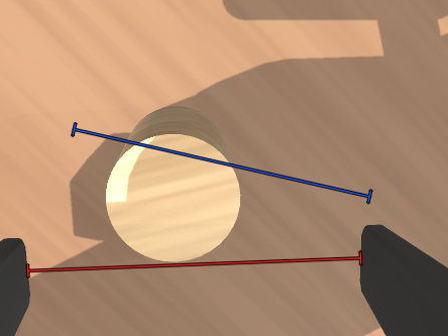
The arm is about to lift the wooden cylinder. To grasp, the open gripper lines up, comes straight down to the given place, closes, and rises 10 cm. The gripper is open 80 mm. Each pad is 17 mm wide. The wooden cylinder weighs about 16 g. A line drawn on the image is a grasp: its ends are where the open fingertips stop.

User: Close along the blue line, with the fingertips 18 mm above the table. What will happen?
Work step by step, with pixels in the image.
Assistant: Open fingertips: [74, 129] and [369, 196]
Way in: clear.
The fingers overlap it by 17 mm from their tips.
Width at the pads: 30 mm
Once gripped, the pads press on it head-on.
Weight: about 16 g
Center of mass: [175, 175], 7 mm horizontally from the middle of where it's gripped
The pads can hold that.
Answer: It's held firmly, and lifts cleanly.
